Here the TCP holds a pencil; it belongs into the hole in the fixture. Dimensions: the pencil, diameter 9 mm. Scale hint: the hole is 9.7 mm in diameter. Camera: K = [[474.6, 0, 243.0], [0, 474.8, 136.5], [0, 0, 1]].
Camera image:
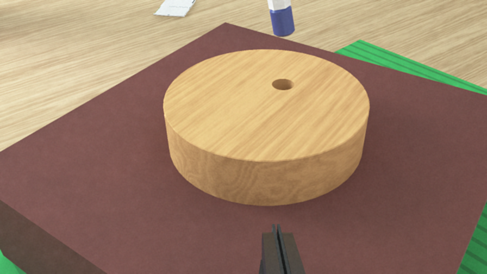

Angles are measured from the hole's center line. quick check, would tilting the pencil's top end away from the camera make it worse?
yes

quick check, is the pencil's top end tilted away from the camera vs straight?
yes

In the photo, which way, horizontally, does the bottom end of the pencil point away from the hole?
Right

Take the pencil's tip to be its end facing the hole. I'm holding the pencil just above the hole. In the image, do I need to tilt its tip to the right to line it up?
No

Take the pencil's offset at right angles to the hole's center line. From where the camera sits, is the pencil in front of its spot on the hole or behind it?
behind

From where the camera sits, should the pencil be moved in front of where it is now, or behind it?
in front

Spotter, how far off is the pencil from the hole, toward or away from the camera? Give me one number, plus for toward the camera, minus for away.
-5 mm
